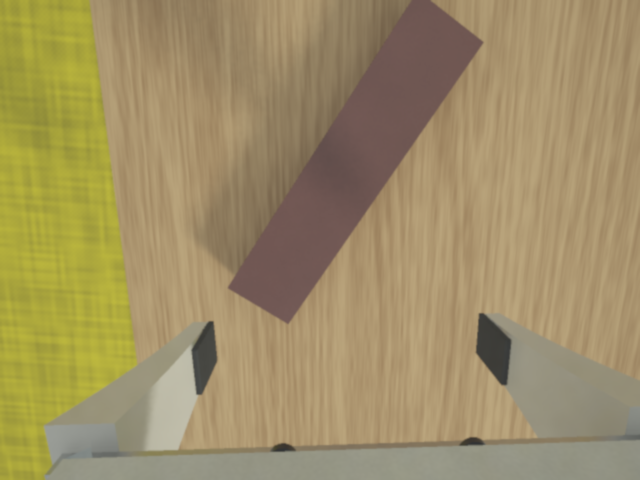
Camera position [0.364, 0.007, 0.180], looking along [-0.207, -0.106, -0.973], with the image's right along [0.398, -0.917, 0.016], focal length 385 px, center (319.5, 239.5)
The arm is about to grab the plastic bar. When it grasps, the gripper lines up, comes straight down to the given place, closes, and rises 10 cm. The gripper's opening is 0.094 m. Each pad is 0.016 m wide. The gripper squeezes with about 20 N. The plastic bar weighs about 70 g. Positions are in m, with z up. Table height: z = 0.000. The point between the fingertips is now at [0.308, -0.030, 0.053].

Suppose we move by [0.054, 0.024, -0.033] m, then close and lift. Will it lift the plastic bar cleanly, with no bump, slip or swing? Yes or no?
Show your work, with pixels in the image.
Open fingertips: [226, 169] and [455, 163]
Their height above the table: 0.020 m
Way in: clear.
Between the pads: nothing. They close 0.003 m short of it.
Answer: No
